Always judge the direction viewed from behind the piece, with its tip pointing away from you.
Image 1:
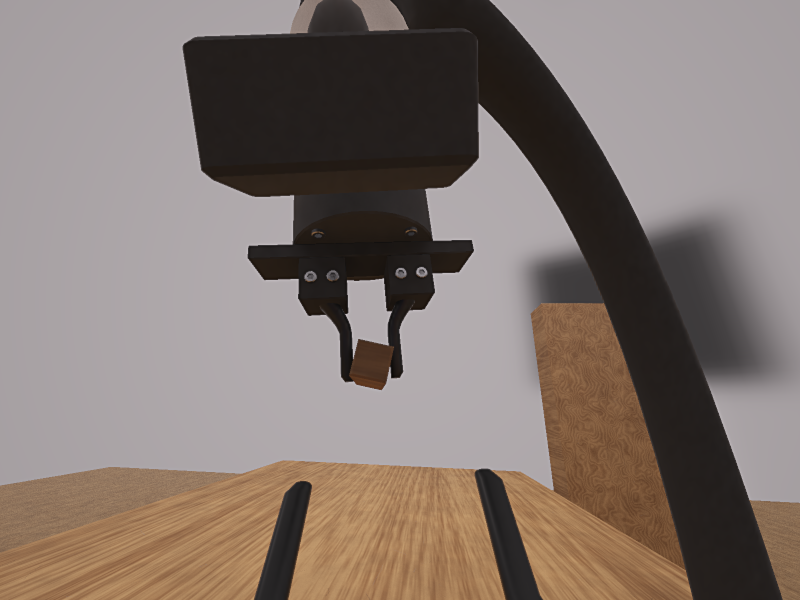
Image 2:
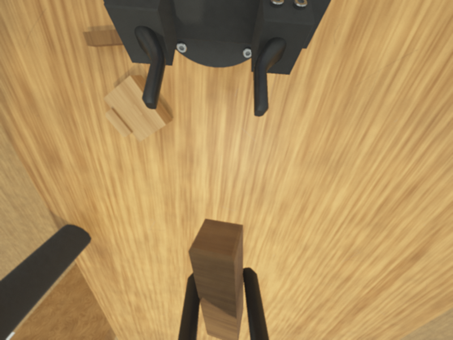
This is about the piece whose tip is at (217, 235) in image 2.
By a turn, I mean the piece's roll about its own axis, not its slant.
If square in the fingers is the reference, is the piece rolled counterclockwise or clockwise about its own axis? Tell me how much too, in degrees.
Counterclockwise, 16.8 deg
